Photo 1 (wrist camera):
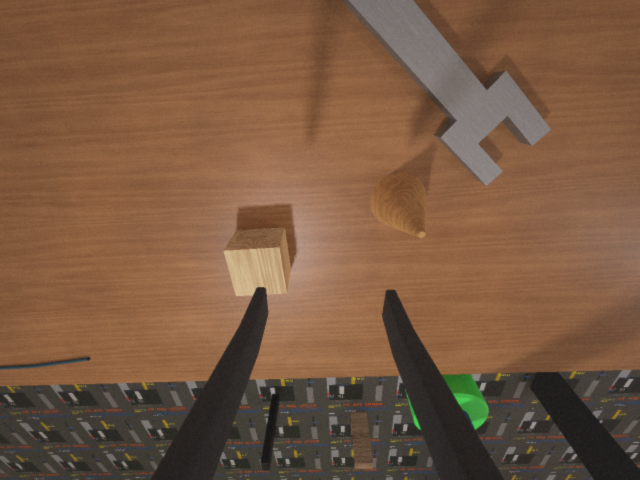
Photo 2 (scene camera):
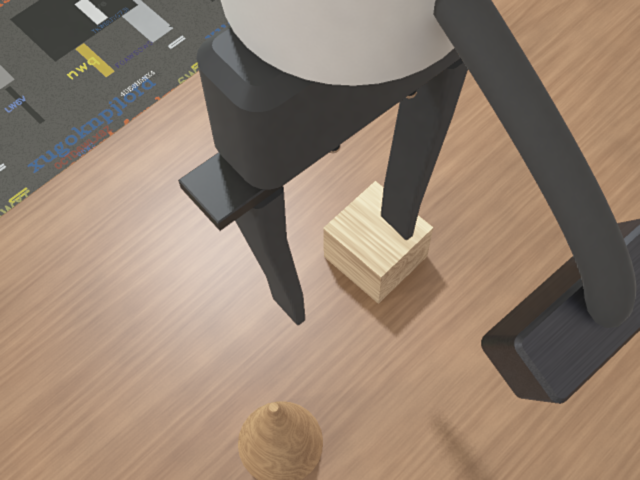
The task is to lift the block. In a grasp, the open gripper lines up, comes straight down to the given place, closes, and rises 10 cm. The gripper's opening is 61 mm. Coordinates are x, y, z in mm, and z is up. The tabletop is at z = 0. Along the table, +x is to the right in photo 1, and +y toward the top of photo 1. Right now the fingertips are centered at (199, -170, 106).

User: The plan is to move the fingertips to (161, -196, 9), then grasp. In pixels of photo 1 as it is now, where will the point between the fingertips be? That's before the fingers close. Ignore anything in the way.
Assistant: (281, 250)

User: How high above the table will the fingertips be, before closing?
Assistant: 9 mm

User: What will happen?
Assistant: A finger hits the block on the way in.
